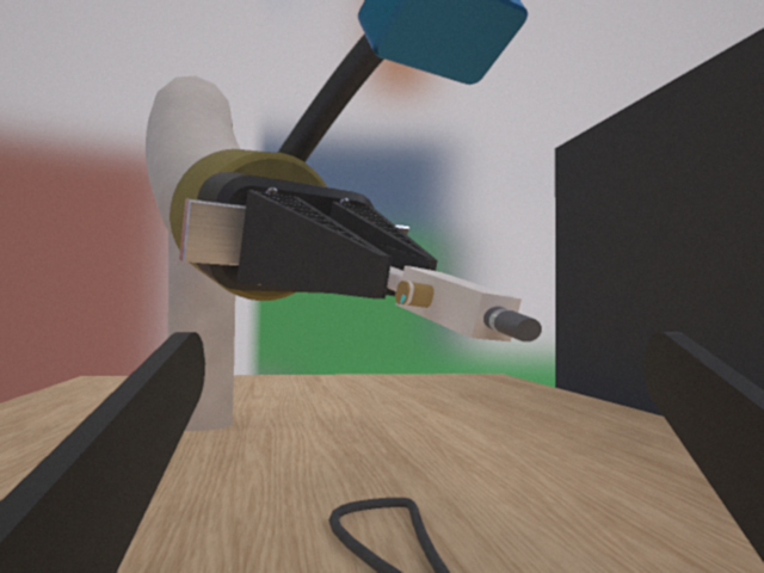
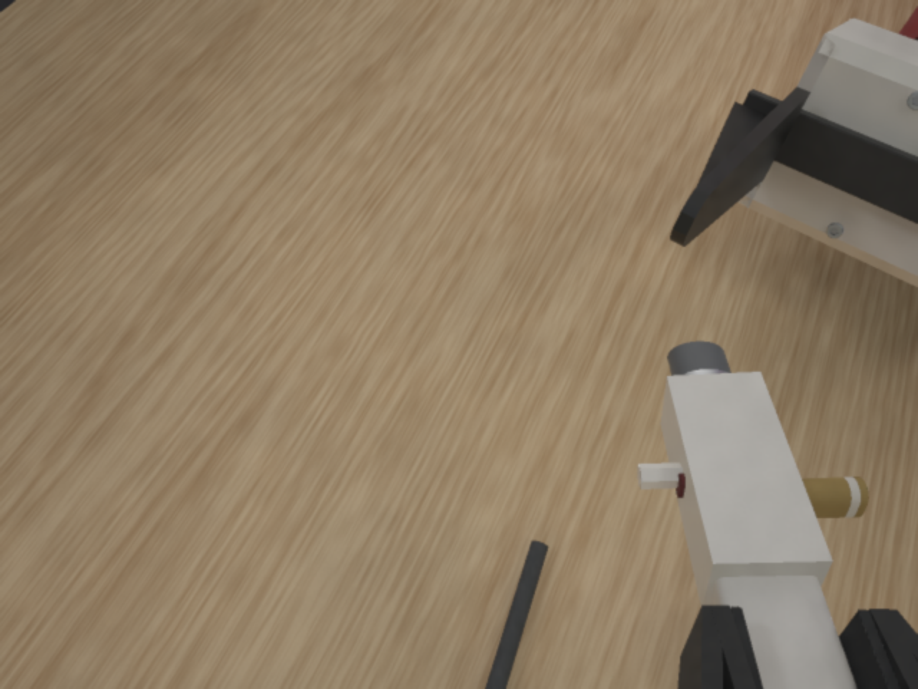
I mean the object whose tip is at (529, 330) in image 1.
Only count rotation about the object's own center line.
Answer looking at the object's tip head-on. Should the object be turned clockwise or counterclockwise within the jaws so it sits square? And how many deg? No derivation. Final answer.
5° counterclockwise
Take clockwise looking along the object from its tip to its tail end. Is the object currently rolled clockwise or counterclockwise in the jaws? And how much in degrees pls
5° clockwise
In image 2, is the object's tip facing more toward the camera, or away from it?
Away
